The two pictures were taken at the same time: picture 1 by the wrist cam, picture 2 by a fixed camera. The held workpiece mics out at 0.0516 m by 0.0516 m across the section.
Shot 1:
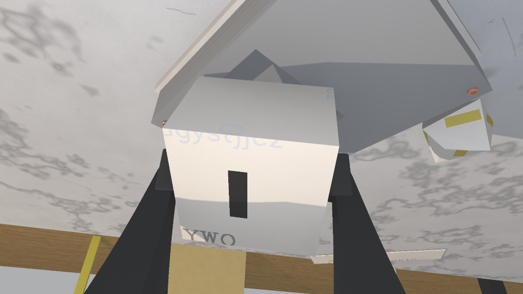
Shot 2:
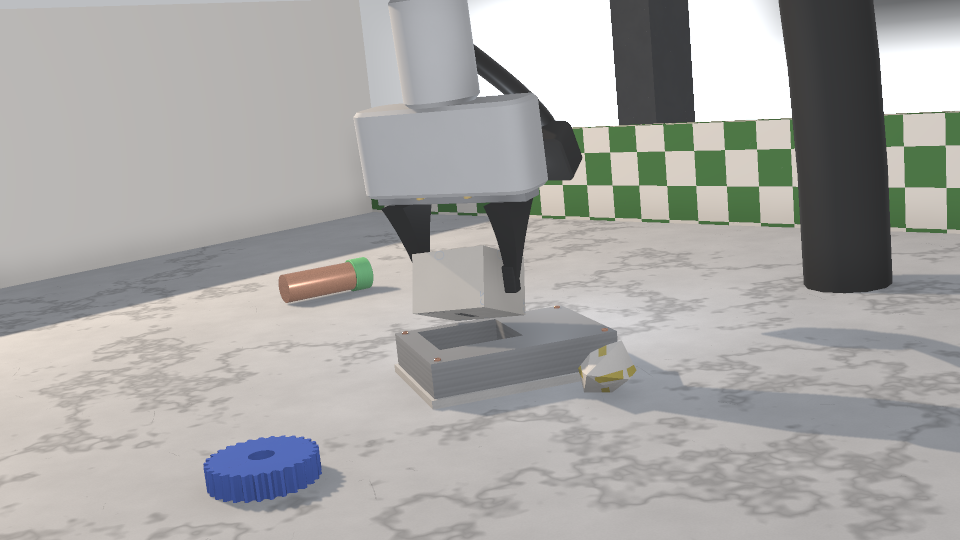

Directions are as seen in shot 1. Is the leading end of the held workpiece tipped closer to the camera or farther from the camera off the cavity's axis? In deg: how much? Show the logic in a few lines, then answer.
If it were straight, the held workpiece would be seen about 54° from end-on
It's seen about 35° from end-on
Its rear end leans 54 - 35 = 19° closer to the camera, so its leading end points farther from the camera
So: farther, 19°

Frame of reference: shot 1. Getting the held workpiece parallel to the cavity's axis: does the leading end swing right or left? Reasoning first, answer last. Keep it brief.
Leading end at (262, 137)
30 mm back along its center line: (251, 184)
If it were straight, that would be at (260, 201)
The difference has a component of 9.3 px left
At about 2.74 px/mm, that's 9.3 / 2.74 = 3.4 mm
Its rear end leans asin(3.4 / 30) = 7° that way, so its leading end points right
So: left

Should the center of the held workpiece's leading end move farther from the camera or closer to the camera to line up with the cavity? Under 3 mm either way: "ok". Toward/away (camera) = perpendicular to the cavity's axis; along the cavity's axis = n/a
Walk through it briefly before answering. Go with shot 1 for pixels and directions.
Shot 1: leading end at (262, 137), cavity at (260, 117)
Shot 2: leading end at (469, 314), cavity at (468, 333)
Let g be the gap along the axis, d the offset away from shot 1's camera, and s the offset to the right in shot 1
s ≈ 1.3 mm
In shot 1 it looks 8.6 mm out along the axis: 0.77 g + 0.64 d = 8.6
In shot 2 it looks 12.0 mm out along the axis: 0.97 g - 0.2 d - 0.13 s = 12.0
Solving: g = 12.3 mm, d = -1.3 mm
So: ok

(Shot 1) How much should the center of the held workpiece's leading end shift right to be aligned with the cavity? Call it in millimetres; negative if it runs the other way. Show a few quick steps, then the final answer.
Leading end at (262, 137), cavity at (260, 117)
Gap along the axis ≈ 12.3 mm
Pushed straight in, it lands at (263, 115)
Its miss has a component of 2.8 px right
Scale that way ≈ 2.21 px/mm
Offset = 2.8 / 2.21 = 1.3 mm
So: -1.3
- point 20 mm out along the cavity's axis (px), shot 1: (259, 154)
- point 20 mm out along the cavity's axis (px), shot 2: (465, 302)
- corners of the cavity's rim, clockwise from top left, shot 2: (417, 332), (495, 319), (523, 335), (439, 350)
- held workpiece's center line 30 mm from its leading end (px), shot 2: (469, 267)
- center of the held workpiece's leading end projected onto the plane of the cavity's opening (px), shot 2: (471, 333)
